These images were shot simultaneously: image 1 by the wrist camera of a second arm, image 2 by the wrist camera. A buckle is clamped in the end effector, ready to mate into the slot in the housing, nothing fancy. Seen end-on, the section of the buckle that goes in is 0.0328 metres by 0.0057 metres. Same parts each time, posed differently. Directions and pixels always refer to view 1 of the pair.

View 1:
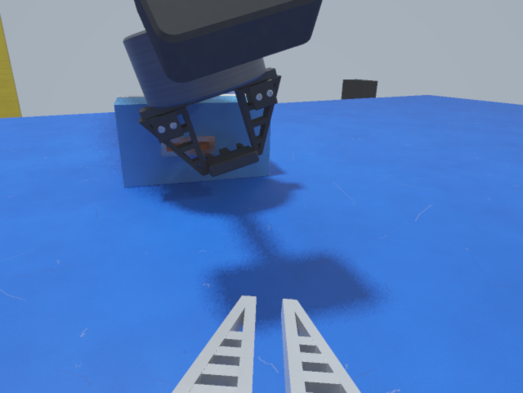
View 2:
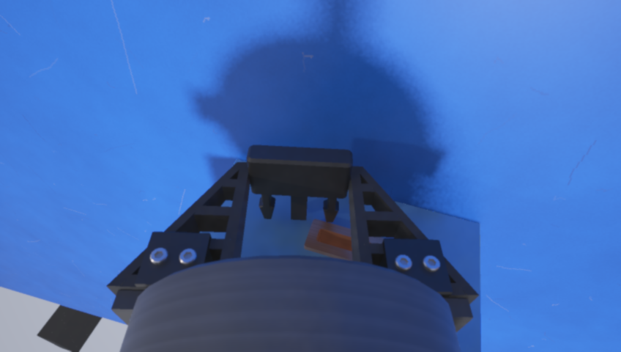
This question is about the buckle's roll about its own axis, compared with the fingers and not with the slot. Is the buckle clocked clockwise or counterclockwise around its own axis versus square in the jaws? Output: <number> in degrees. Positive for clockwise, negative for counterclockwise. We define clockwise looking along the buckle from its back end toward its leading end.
2
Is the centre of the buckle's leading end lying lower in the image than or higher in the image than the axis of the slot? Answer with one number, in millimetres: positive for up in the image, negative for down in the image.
-5
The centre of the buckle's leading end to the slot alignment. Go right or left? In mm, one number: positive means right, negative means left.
-27
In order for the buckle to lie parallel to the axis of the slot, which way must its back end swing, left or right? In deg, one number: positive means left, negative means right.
1
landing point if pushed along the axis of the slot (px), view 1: [222, 150]
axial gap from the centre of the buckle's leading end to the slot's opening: 3 mm

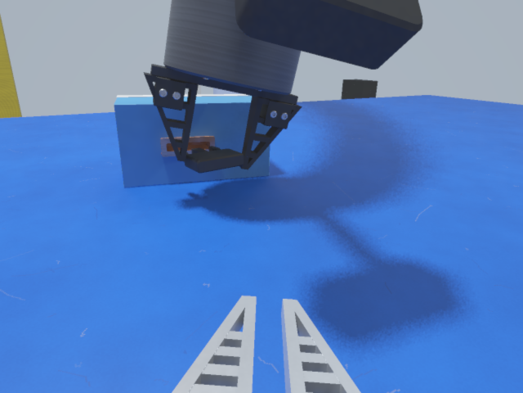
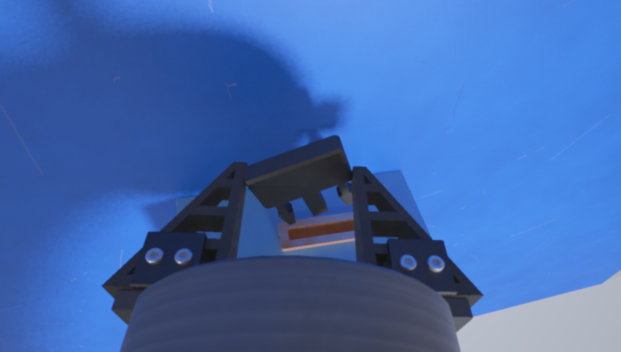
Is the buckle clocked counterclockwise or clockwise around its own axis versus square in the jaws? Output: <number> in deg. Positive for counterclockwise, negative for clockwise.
12
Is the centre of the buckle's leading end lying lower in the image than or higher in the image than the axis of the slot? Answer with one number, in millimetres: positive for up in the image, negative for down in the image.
0
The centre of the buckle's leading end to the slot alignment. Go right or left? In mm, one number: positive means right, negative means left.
-3
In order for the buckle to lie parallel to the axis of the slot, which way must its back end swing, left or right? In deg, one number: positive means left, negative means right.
20
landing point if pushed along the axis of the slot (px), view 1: [192, 146]
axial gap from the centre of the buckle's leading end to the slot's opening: 17 mm

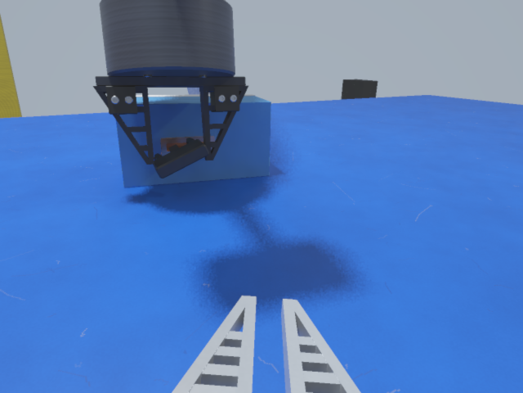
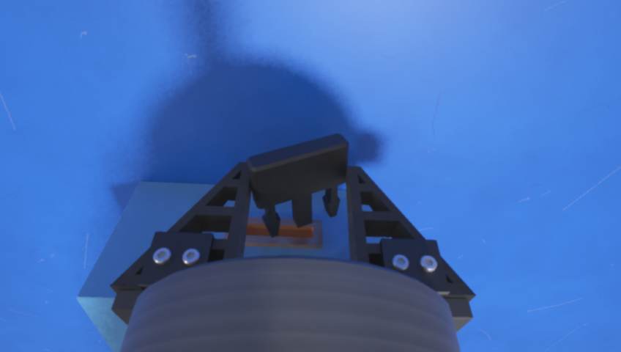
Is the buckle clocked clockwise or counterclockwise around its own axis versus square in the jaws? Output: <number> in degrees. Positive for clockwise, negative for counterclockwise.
-23
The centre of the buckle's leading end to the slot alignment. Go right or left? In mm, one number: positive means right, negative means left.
12
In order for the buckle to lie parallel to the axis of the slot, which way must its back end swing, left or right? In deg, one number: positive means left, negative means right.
5
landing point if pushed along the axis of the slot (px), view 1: [173, 147]
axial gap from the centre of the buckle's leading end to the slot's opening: 6 mm

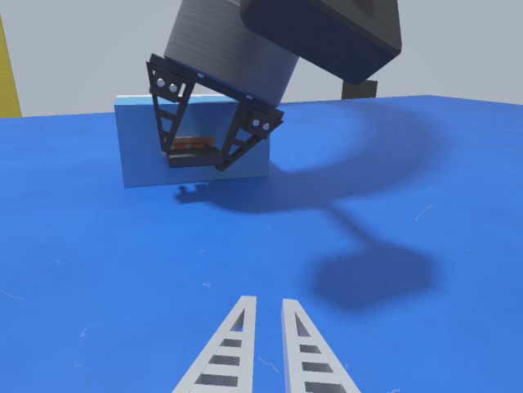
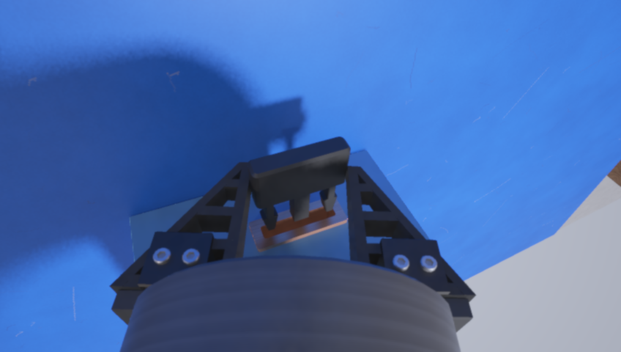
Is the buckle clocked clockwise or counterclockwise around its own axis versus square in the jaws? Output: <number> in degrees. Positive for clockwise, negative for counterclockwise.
-23
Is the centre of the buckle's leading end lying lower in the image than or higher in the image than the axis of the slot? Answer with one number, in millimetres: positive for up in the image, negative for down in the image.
0
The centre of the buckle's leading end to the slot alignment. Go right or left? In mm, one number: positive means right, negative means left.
0
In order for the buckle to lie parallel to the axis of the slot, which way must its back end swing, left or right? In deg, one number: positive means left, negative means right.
0
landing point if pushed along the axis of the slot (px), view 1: [188, 146]
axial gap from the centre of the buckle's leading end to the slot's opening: 4 mm

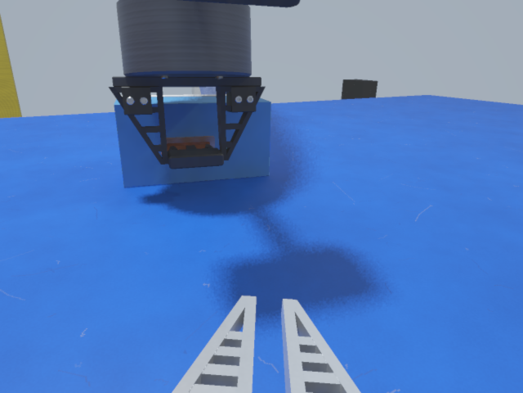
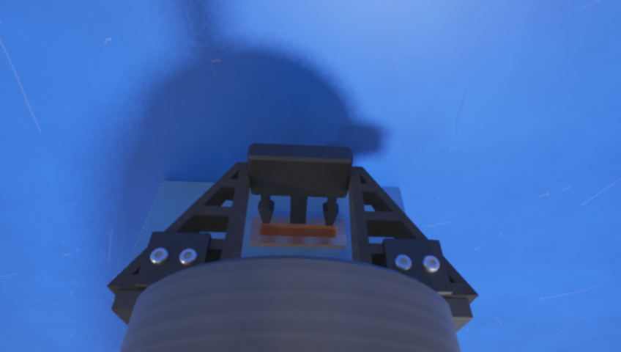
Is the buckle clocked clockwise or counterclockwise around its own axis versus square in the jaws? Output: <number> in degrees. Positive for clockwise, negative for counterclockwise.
0
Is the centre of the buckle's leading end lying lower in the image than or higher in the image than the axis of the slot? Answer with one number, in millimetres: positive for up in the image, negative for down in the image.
0
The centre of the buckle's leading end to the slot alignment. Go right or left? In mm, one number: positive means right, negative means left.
0
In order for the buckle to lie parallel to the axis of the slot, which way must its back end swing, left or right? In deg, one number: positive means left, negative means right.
0
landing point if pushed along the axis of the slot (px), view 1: [189, 146]
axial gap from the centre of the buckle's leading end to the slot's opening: 7 mm

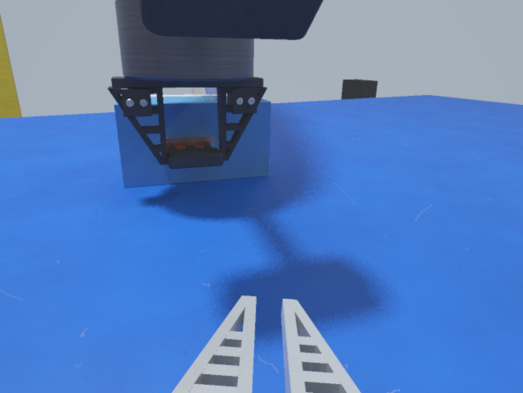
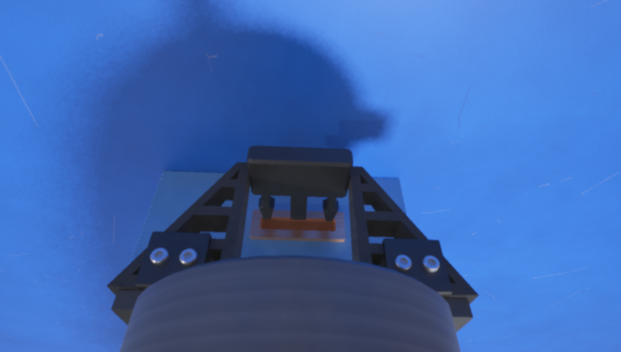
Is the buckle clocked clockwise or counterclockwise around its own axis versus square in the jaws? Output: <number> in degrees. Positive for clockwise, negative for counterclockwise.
0
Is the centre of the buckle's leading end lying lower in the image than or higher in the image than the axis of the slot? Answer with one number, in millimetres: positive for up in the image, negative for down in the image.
0
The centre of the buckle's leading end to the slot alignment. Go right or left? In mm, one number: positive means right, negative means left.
0
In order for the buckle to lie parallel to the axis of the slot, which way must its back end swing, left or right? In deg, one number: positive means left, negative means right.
0
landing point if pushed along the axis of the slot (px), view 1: [188, 146]
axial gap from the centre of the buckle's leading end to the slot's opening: 7 mm
